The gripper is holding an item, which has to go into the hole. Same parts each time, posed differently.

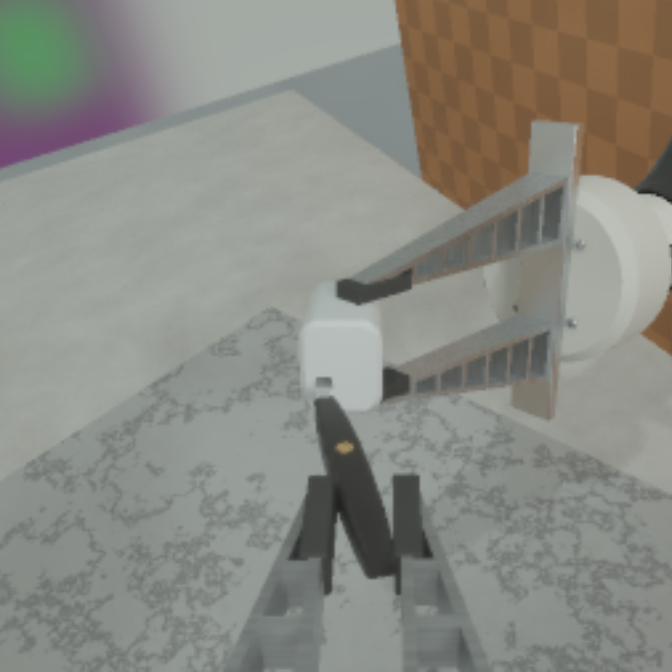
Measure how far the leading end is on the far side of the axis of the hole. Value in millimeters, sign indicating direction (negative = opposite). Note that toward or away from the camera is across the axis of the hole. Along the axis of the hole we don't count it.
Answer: -1.9
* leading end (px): [319, 390]
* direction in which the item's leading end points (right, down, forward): [-0.21, -0.38, 0.90]

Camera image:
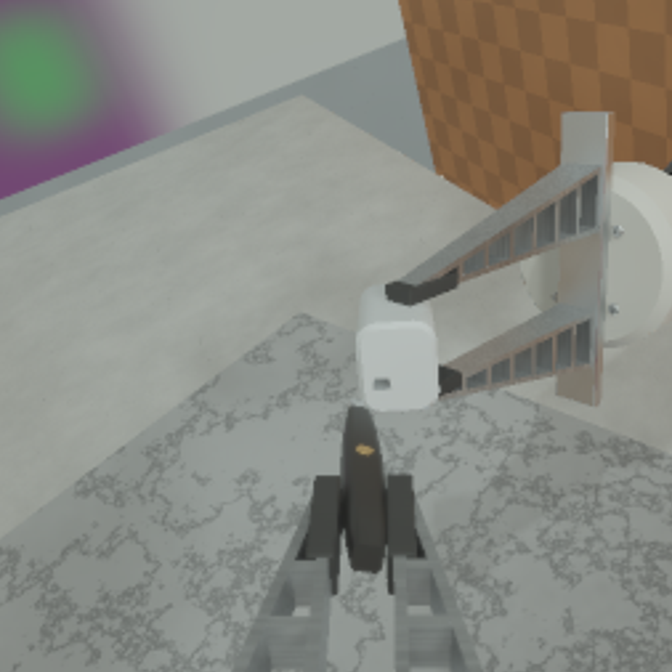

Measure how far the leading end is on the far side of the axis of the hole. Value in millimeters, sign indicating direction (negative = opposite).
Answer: -0.6
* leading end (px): [356, 401]
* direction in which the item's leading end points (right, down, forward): [-0.04, -0.32, 0.95]

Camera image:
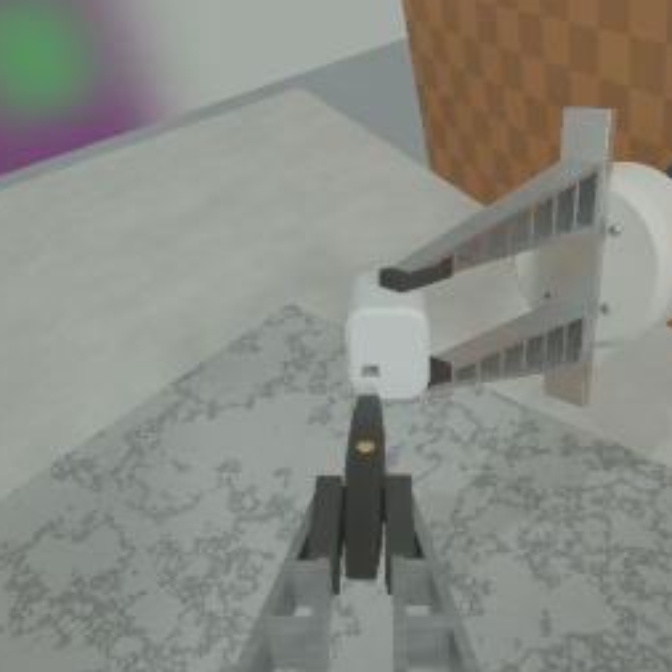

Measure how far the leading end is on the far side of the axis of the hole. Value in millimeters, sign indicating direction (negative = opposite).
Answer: 0.0
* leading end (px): [369, 386]
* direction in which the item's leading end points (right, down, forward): [0.02, -0.40, 0.92]

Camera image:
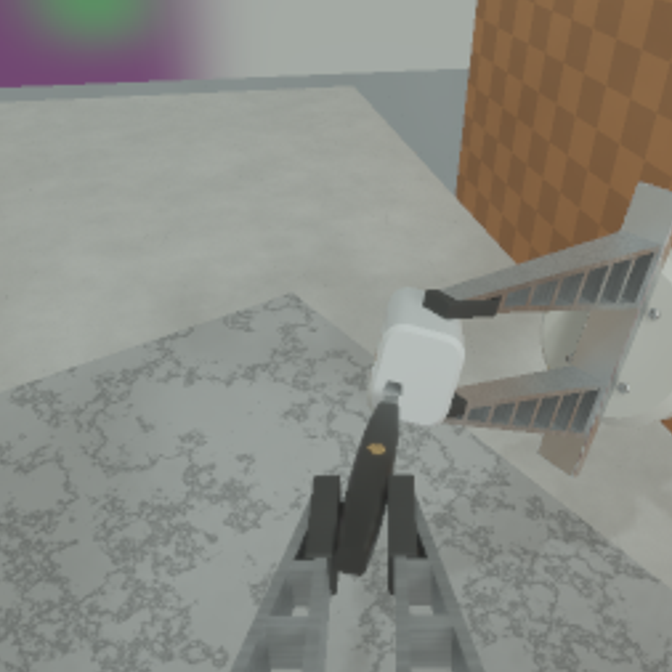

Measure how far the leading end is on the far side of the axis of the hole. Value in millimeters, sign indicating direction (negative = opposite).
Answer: 1.7
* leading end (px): [391, 397]
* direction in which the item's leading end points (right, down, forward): [0.12, -0.34, 0.93]

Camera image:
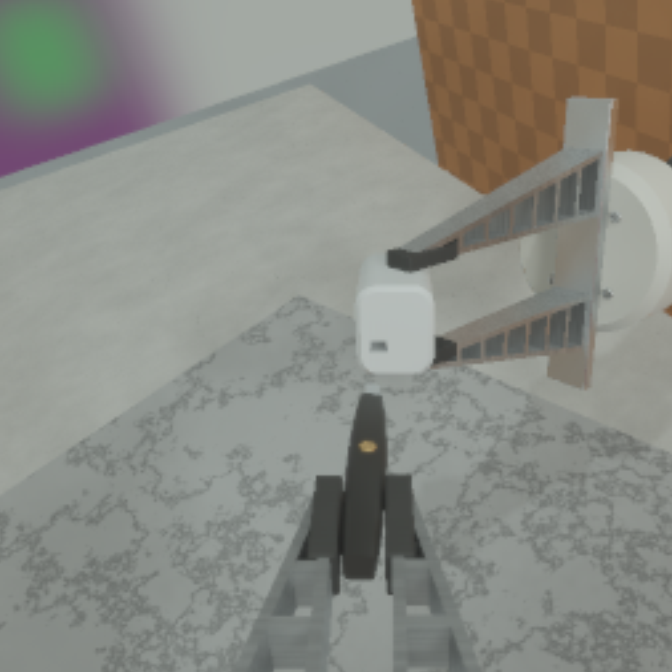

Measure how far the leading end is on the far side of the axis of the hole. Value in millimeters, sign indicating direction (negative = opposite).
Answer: 3.0
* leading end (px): [372, 386]
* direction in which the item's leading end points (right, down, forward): [0.03, -0.40, 0.92]

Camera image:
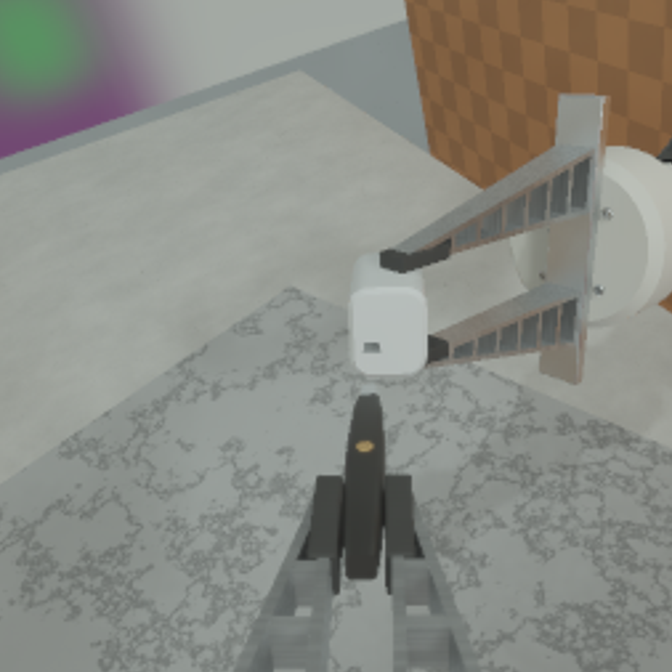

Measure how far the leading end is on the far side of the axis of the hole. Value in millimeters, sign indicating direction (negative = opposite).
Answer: 1.8
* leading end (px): [369, 386]
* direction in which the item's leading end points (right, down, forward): [0.02, -0.40, 0.92]

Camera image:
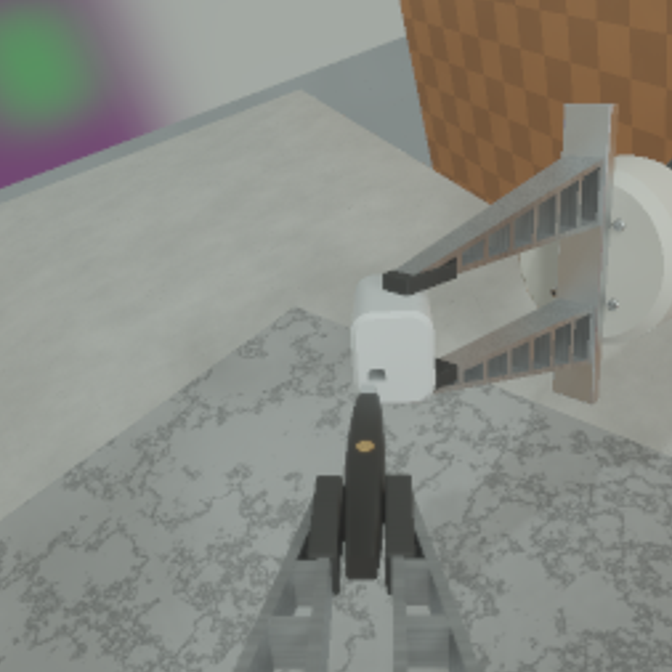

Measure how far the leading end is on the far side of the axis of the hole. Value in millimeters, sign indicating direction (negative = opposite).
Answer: -1.0
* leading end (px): [369, 386]
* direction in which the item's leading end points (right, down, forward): [0.02, -0.40, 0.92]

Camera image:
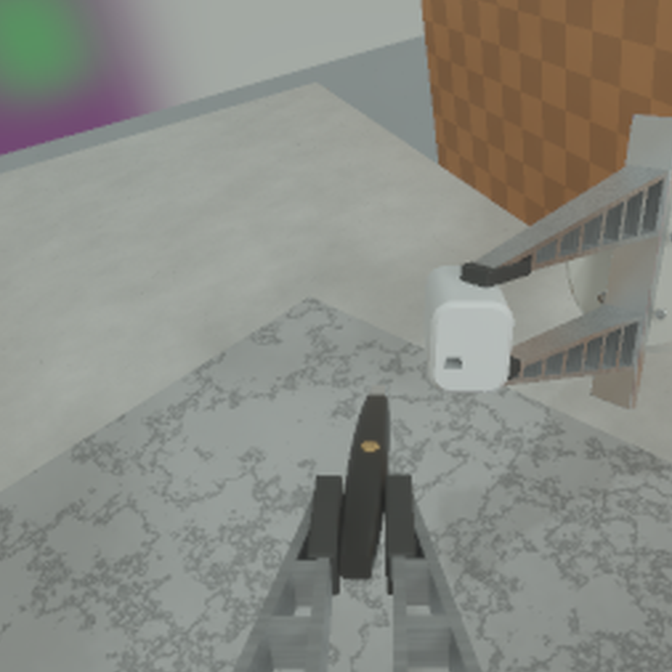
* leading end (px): [378, 387]
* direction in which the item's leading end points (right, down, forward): [0.07, -0.39, 0.92]
